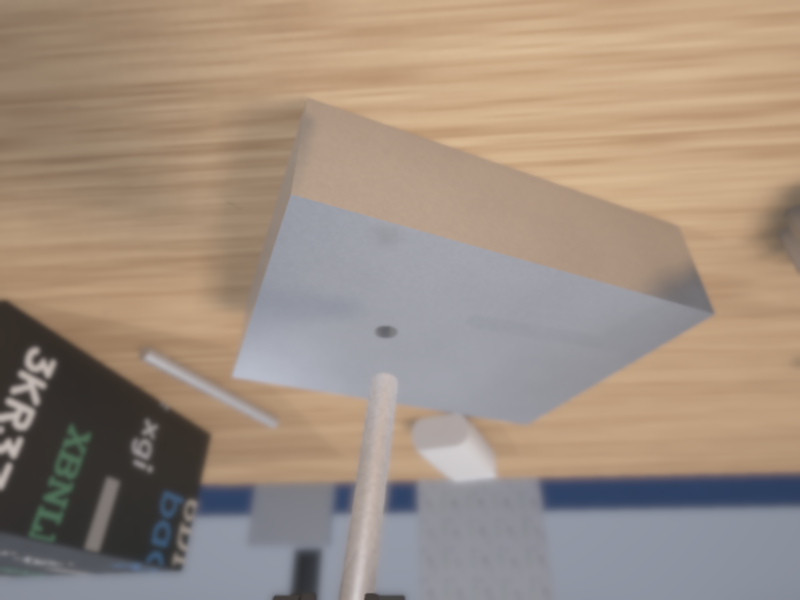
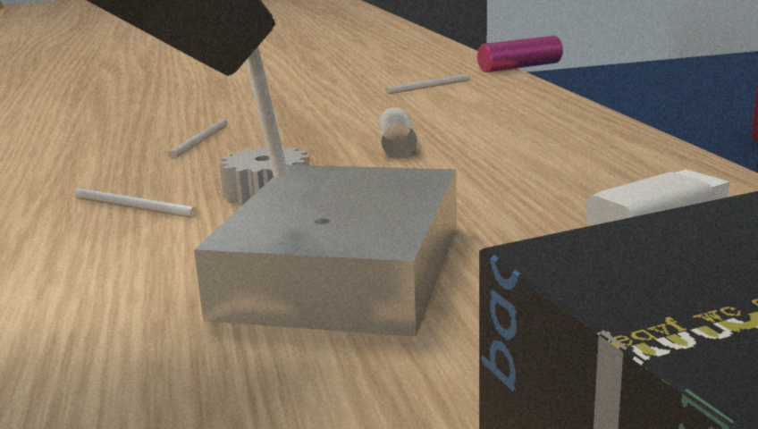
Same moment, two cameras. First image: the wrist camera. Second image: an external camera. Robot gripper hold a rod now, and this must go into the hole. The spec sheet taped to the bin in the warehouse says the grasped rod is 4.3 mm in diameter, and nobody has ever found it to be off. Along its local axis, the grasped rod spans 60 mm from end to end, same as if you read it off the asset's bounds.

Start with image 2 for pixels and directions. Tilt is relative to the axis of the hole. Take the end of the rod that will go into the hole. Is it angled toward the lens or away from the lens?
Away from the lens
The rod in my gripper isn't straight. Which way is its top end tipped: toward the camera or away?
Toward the camera.
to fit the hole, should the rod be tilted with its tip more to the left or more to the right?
left
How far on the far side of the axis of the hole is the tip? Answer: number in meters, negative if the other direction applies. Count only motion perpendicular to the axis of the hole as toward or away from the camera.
0.000
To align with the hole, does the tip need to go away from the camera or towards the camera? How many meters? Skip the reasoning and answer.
0.000 m
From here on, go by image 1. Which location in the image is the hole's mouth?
(386, 332)
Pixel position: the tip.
(384, 380)
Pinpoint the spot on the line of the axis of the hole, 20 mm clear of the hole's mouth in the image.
(384, 432)
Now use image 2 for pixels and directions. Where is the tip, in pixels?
(280, 173)
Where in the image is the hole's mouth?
(322, 221)
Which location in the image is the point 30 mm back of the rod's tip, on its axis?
(256, 72)
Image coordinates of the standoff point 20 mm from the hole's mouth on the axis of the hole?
(317, 155)
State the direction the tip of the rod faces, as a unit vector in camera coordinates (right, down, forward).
[0.16, 0.88, 0.45]
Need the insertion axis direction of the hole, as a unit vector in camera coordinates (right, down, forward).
[0.04, 0.94, 0.35]
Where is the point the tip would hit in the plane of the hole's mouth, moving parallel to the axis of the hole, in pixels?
(285, 224)
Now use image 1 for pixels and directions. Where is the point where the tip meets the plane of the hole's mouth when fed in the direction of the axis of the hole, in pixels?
(386, 300)
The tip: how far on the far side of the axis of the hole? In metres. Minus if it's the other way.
-0.011
